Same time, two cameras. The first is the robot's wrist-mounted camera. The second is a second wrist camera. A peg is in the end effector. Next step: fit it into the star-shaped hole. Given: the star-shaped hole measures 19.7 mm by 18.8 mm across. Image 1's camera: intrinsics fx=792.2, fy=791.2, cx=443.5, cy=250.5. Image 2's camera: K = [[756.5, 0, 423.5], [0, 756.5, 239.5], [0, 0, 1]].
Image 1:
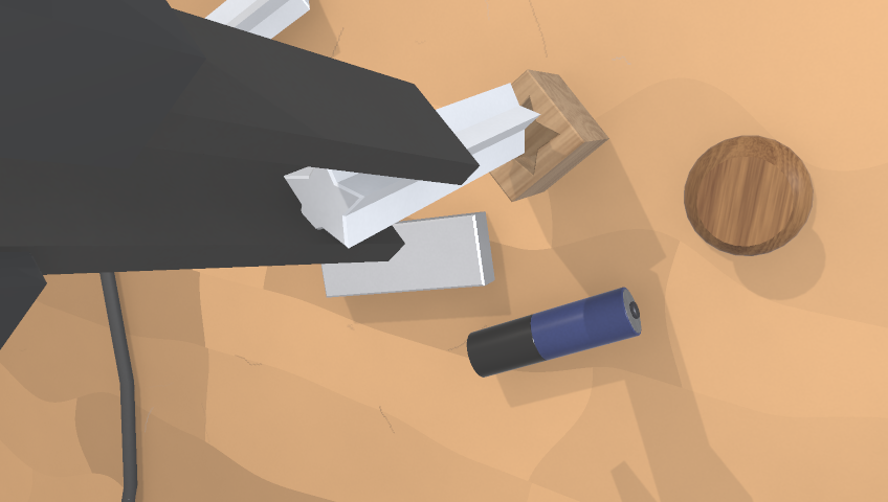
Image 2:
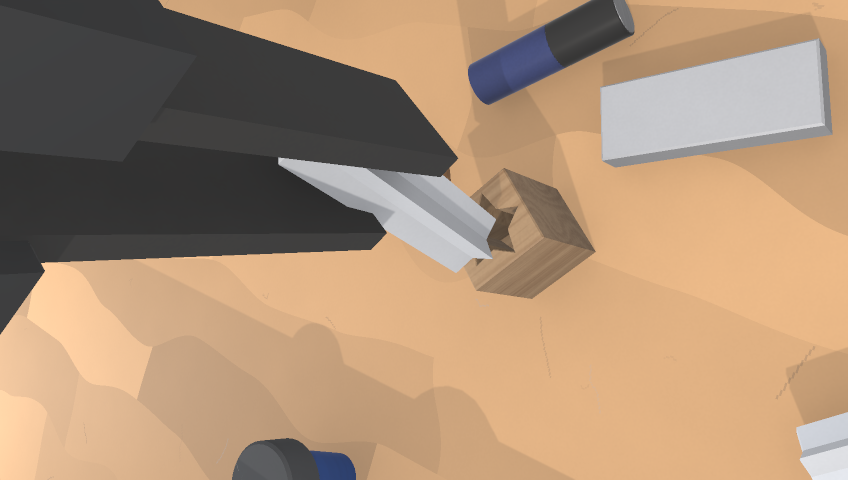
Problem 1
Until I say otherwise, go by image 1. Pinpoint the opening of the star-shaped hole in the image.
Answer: (518, 137)

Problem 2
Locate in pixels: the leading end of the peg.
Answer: (507, 119)

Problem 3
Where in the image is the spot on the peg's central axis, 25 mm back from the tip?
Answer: (458, 141)

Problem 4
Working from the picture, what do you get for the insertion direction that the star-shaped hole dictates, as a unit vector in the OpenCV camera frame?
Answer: [0.39, -0.16, 0.91]

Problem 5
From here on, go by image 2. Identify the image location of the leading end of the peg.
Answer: (469, 241)

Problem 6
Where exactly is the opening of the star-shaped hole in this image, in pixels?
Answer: (489, 229)

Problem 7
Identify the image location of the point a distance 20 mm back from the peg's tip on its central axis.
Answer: (434, 215)

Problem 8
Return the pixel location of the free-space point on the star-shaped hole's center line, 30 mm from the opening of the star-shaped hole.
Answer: (420, 210)

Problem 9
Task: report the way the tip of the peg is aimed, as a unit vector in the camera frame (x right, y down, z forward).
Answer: [0.47, 0.30, 0.83]

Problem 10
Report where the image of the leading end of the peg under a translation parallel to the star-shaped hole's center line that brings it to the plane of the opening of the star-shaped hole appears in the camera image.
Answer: (487, 245)

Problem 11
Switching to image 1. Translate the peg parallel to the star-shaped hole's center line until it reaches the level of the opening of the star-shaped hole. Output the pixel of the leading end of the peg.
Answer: (518, 119)

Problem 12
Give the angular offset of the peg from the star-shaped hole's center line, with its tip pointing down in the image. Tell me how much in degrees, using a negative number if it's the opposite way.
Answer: -10.1

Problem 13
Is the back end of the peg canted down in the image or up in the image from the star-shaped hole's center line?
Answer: down

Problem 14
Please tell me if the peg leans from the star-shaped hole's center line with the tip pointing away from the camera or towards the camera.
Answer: towards

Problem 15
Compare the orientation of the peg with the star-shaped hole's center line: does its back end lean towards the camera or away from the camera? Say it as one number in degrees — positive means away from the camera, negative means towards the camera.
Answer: 7.9

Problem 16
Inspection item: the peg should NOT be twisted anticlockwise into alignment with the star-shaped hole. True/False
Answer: True

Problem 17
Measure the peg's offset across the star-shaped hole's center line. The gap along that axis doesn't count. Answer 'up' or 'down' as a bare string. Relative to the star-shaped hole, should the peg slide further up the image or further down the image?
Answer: down

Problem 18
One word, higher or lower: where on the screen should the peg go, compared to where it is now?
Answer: lower
